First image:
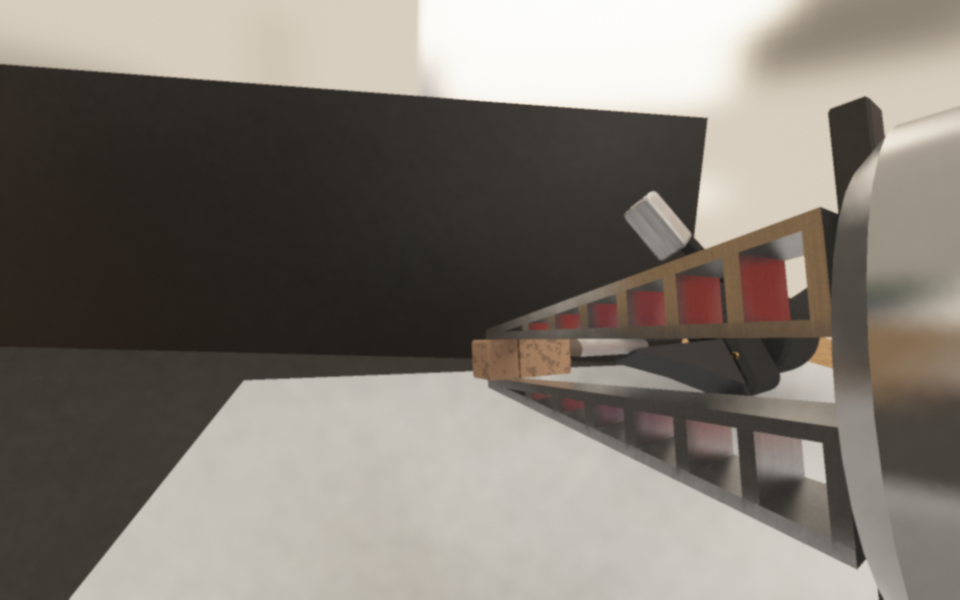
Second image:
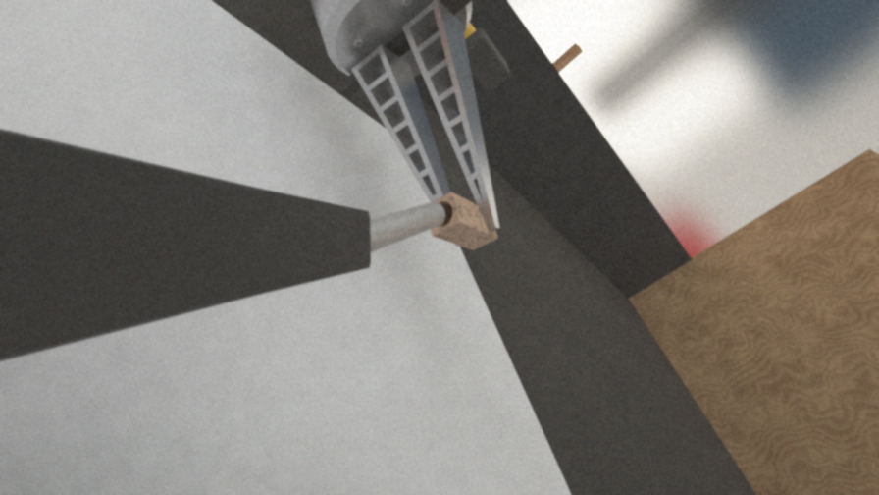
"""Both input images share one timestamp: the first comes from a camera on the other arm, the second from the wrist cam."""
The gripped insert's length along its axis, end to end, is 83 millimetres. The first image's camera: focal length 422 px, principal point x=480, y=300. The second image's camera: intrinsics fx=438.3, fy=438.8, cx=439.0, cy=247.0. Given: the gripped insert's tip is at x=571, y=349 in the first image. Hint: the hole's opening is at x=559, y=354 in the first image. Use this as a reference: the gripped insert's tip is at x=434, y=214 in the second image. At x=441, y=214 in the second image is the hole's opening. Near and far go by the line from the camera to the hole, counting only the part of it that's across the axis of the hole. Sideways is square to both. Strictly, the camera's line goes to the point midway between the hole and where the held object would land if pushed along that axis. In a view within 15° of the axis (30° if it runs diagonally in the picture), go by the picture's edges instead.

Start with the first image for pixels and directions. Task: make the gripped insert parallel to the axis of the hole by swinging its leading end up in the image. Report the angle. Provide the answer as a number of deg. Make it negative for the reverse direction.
-1
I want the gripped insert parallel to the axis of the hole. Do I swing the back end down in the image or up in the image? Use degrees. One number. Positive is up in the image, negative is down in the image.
1
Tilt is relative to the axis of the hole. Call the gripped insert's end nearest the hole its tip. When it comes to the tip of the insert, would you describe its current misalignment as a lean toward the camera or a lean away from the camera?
Toward
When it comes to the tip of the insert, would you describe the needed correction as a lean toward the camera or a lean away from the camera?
Away
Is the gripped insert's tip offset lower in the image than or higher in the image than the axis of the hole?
higher
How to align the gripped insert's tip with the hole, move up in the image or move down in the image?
down
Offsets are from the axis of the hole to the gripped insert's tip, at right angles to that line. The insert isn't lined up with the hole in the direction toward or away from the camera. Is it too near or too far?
Too far
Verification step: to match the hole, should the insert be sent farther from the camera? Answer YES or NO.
NO
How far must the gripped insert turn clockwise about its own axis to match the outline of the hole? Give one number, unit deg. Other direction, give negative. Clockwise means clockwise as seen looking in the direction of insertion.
2
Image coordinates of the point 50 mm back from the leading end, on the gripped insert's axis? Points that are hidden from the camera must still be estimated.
x=617, y=347
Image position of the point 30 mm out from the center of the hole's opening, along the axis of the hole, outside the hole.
x=612, y=350
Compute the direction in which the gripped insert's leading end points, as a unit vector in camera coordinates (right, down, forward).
[-0.65, -0.07, -0.76]
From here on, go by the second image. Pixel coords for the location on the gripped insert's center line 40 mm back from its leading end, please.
x=379, y=232
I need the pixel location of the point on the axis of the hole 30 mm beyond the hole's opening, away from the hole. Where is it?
x=398, y=195
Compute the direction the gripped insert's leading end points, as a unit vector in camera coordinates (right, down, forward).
[0.45, -0.22, 0.87]
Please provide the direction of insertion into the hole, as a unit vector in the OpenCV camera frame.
[0.56, 0.18, 0.81]
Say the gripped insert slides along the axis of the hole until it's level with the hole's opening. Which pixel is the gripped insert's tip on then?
x=446, y=219
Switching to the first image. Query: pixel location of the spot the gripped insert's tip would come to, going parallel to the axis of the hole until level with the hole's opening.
x=553, y=350
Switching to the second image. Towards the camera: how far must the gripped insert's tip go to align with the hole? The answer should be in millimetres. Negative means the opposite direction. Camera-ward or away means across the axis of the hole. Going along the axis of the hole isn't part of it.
-3.7
